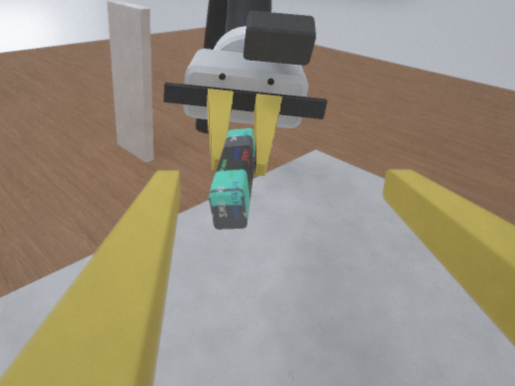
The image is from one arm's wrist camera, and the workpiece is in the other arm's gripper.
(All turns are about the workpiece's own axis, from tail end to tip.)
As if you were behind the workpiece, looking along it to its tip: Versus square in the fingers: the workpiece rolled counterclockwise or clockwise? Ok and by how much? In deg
Clockwise, 14°

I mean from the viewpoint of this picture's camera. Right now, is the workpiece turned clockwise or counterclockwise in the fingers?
Counterclockwise

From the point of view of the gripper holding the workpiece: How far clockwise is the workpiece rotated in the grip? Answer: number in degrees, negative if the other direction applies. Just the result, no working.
14
